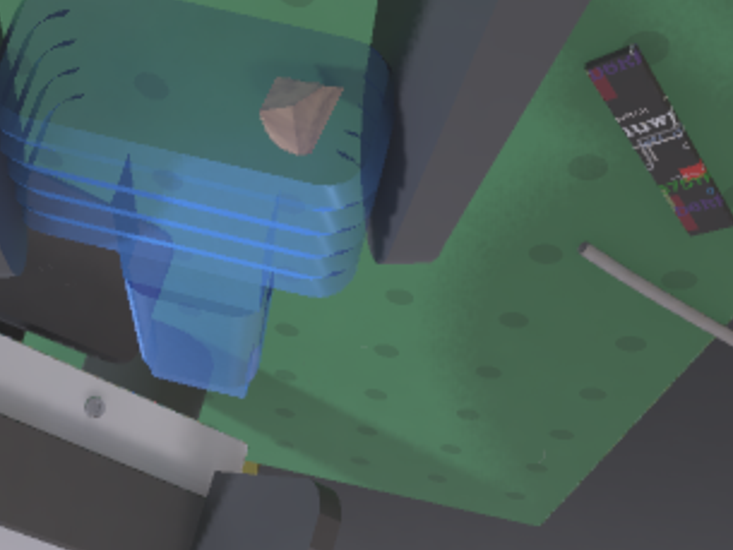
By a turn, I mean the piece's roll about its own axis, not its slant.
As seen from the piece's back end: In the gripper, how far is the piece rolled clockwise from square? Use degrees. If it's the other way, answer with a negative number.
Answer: 17

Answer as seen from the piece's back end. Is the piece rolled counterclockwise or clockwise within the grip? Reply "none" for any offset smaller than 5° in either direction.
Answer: Clockwise

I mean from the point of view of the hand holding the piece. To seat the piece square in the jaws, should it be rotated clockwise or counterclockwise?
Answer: Counterclockwise
